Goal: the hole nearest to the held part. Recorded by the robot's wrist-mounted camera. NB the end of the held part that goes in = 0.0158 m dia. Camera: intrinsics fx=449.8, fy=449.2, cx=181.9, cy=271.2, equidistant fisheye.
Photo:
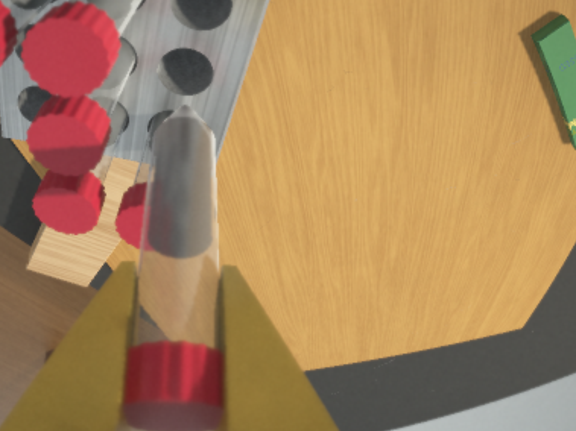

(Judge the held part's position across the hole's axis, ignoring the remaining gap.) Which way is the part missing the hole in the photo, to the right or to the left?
It's missing it to the right.
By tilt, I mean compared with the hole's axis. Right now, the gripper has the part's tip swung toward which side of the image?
Left
